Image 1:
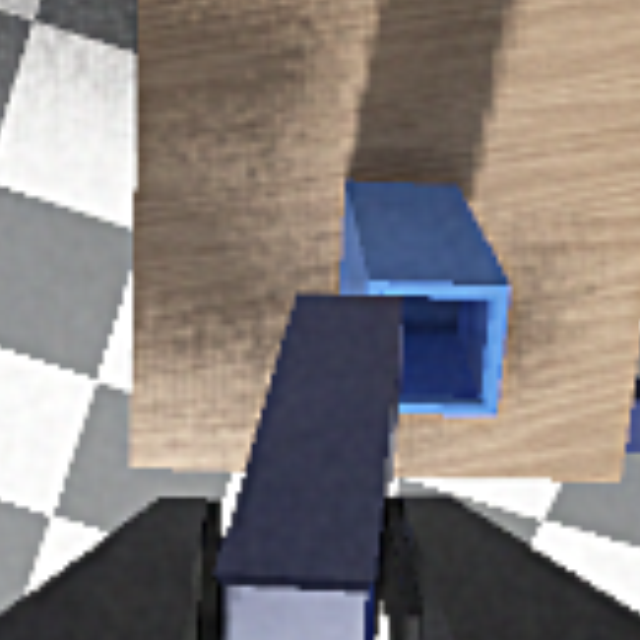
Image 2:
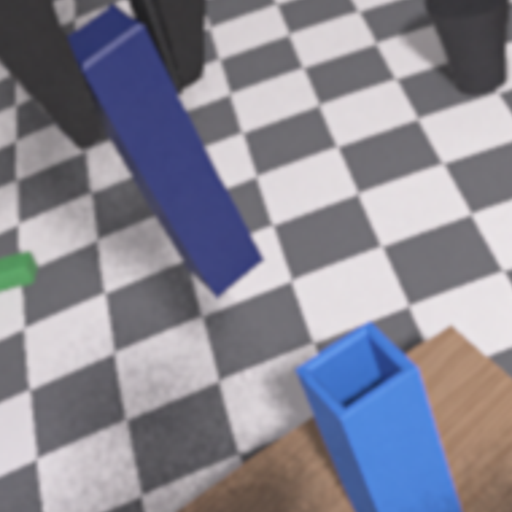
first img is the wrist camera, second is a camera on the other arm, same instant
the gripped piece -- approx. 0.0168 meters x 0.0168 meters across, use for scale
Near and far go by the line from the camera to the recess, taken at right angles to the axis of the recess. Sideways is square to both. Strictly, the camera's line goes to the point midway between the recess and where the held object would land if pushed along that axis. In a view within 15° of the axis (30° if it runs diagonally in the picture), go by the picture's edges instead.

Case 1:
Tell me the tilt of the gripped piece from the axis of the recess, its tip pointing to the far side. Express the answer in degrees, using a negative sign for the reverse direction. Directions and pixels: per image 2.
+5
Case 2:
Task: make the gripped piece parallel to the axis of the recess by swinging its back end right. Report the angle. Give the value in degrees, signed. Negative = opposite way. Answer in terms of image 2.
+6
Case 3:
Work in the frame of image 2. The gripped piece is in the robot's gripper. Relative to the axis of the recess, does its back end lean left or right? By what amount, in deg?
6 deg left
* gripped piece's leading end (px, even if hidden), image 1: (348, 341)
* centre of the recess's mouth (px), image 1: (434, 349)
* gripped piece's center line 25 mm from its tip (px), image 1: (337, 409)
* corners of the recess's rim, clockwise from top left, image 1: (384, 296), (491, 300), (481, 400), (377, 397)
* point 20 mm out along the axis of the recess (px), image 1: (446, 388)
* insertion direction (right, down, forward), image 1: [0.05, -0.28, 0.96]
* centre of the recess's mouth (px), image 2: (355, 367)
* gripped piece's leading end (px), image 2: (227, 266)
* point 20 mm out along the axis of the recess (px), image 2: (338, 320)
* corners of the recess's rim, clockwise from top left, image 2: (309, 368), (365, 331), (402, 367), (344, 405)
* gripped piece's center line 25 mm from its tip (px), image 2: (192, 205)
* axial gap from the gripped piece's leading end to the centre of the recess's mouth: 44.1 mm
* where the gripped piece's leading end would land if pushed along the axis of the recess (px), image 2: (271, 373)
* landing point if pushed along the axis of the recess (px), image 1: (335, 260)
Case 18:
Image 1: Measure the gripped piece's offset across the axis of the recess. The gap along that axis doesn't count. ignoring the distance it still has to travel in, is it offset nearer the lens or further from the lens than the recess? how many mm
nearer the lens, 22.5 mm
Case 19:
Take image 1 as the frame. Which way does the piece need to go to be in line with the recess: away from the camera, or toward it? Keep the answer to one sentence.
It needs to go away from the camera.
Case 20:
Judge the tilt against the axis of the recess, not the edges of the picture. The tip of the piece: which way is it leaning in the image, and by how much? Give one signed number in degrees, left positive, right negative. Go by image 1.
-7°
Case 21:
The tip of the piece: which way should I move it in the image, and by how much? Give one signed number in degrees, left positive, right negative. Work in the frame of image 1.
7°
